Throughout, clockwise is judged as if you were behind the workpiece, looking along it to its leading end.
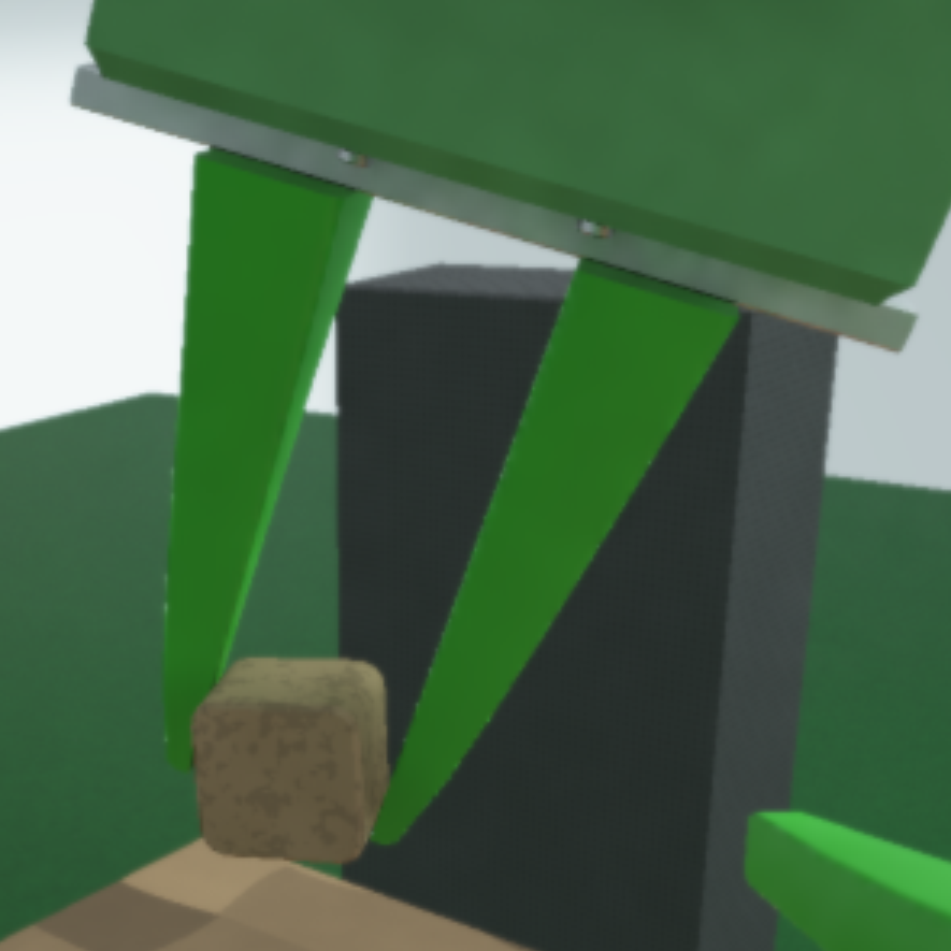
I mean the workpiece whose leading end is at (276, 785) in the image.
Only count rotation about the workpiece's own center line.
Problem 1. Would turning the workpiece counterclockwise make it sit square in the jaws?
yes
